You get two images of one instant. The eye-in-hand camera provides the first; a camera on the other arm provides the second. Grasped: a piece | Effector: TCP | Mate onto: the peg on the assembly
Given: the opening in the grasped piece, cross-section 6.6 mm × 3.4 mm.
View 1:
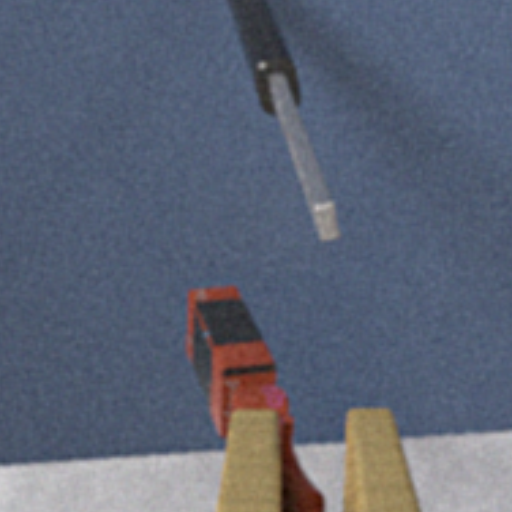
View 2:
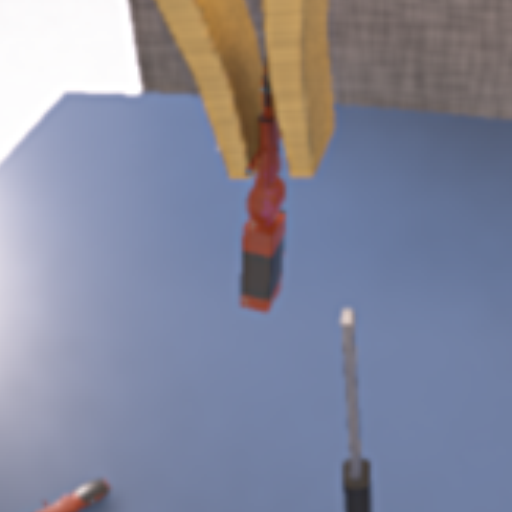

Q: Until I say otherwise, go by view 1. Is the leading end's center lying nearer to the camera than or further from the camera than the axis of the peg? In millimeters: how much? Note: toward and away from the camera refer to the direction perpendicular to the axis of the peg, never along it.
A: 4.4 mm further

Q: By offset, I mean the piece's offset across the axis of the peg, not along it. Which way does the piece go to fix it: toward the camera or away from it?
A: Toward the camera, 4.4 mm.

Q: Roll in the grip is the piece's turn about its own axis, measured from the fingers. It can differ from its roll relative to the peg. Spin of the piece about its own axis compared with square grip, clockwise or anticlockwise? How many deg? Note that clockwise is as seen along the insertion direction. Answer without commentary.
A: 2° clockwise

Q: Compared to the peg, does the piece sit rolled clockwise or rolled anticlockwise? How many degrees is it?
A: 14° clockwise

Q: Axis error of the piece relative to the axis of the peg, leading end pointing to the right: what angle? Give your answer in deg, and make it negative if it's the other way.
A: -8

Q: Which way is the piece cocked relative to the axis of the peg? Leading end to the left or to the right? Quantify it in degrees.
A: 8° left
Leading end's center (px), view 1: (211, 319)
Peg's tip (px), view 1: (327, 223)
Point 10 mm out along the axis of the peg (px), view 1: (339, 254)
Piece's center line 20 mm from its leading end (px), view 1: (245, 393)
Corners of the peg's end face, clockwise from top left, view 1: (314, 207), (334, 203), (340, 238), (321, 243)
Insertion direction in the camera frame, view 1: [-0.19, -0.37, 0.91]
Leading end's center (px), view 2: (260, 297)
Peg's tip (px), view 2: (347, 315)
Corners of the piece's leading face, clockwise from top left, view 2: (253, 281), (281, 288), (268, 314), (239, 307)
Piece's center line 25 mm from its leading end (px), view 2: (265, 207)
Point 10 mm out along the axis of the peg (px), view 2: (345, 283)
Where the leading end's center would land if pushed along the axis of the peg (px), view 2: (264, 331)
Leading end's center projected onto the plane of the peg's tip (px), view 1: (205, 282)

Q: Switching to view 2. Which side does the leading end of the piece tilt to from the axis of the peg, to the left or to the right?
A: Left
